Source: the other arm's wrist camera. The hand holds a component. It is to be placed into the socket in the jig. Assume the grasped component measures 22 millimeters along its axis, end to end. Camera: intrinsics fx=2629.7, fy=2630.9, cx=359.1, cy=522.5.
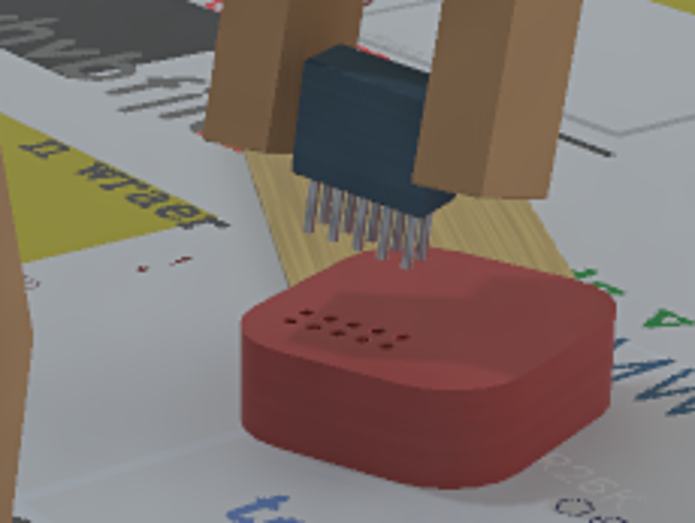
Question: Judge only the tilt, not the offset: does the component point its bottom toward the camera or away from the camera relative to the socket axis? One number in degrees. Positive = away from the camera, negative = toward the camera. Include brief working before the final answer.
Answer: Bottom at (364, 244)
20 mm back along its center line: (385, 91)
If it were straight, that would be at (367, 86)
The difference has a component of 3.9 px toward the camera
At about 2.47 px/mm, that's 3.9 / 2.47 = 1.6 mm
Its top leans asin(1.6 / 20) = 5° that way, so its bottom points away from the camera
=> 5

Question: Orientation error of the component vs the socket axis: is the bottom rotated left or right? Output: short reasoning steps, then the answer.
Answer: Bottom at (364, 244)
20 mm back along its center line: (385, 91)
If it were straight, that would be at (367, 86)
The difference has a component of 18.1 px right
At about 8.42 px/mm, that's 18.1 / 8.42 = 2.1 mm
Its top leans asin(2.1 / 20) = 6° that way, so its bottom points left
=> Left

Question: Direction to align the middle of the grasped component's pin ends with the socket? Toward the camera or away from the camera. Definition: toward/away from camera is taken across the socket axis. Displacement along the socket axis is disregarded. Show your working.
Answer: Bottom at (364, 244), socket at (345, 328)
Gap along the axis ≈ 9.9 mm
Pushed straight in, it lands at (363, 319)
Its miss has a component of 9.1 px away from the camera
Scale that way ≈ 3.03 px/mm
Offset = 9.1 / 3.03 = 3.0 mm
=> Toward

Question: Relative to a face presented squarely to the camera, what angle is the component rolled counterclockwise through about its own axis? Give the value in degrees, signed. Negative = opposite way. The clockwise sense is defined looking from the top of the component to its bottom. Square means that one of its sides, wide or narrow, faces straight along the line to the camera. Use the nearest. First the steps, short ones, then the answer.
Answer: Across its bottom, its midline runs from (311, 225) to (418, 264)
Square to the camera, that would run from (302, 236) to (426, 253)
So it's rolled about 27° clockwise
=> -27

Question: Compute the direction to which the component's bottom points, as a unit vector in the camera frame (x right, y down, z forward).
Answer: [-0.12, 0.85, 0.51]

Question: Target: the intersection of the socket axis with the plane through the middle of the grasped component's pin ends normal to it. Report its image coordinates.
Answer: (346, 252)
